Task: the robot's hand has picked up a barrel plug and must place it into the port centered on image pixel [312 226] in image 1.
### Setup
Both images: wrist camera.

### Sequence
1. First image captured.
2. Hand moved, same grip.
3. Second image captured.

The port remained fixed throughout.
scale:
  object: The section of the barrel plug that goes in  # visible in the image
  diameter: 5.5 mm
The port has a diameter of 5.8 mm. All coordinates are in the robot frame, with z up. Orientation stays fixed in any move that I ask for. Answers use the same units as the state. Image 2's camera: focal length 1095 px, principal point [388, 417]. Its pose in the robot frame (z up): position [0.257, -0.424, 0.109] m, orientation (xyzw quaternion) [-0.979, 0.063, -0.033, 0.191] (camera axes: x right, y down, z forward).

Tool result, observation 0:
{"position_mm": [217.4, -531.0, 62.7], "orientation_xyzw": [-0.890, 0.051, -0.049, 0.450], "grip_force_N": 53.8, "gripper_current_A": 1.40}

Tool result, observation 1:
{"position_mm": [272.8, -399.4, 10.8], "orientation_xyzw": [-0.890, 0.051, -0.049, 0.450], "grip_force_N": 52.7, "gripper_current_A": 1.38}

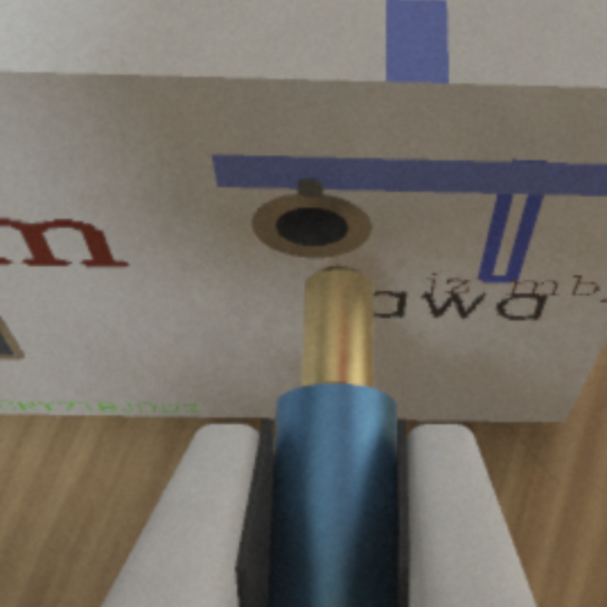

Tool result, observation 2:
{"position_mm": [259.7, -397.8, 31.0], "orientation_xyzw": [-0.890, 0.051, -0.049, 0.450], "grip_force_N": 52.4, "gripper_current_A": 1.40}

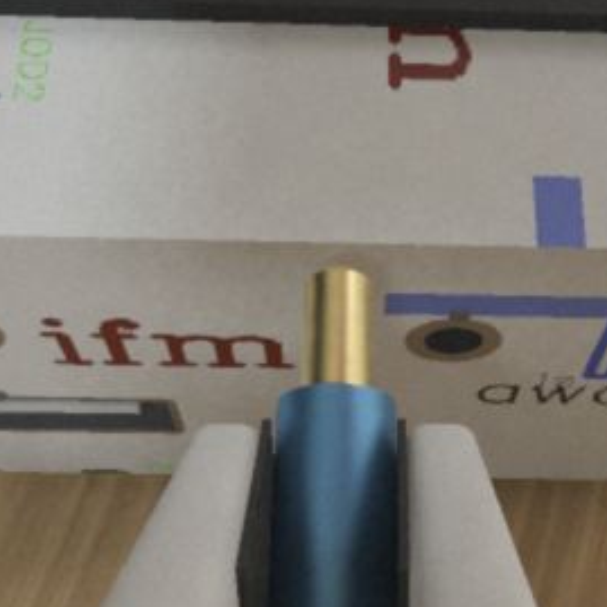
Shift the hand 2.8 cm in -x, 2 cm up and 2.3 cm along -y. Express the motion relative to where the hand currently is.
[-28.0, -23.0, 20.0]

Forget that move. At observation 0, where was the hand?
[217.4, -531.0, 62.7]

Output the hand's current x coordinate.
259.7
